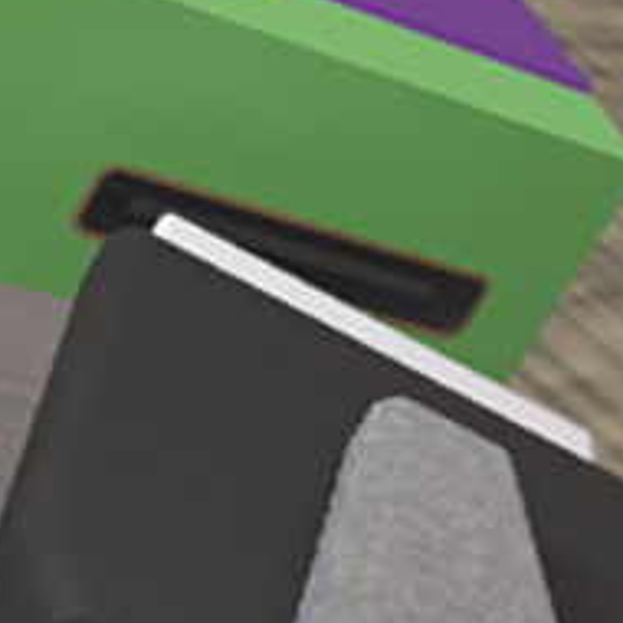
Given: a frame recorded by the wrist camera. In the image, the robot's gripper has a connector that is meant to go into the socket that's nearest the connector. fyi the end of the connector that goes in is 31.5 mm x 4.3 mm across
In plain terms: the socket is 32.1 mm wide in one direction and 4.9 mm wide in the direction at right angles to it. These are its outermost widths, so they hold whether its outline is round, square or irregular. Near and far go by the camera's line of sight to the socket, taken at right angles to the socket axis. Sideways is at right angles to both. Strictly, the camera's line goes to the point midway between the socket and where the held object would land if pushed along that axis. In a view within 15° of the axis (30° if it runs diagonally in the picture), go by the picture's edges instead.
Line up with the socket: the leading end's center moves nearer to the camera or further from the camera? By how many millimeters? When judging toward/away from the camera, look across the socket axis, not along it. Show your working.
Leading end at [367, 350], socket at [290, 255]
Gap along the axis ≈ 14.6 mm
Pushed straight in, it lands at [295, 222]
Its miss has a component of 26.2 px nearer to the camera
Scale that way ≈ 11.15 px/mm
Offset = 26.2 / 11.15 = 2.3 mm
So: 2.3 mm further
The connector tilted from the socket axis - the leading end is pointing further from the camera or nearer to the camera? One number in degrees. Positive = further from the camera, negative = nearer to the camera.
21
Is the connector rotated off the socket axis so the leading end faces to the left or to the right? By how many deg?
14 degrees right
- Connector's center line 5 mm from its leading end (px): [365, 385]
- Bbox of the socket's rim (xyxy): [73, 166, 488, 336]
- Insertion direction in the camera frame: [-0.37, -0.45, 0.81]
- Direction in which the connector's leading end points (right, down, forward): [0.00, -0.26, 0.96]
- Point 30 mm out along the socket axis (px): [449, 543]
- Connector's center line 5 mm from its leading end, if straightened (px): [394, 398]
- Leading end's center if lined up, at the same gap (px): [361, 384]
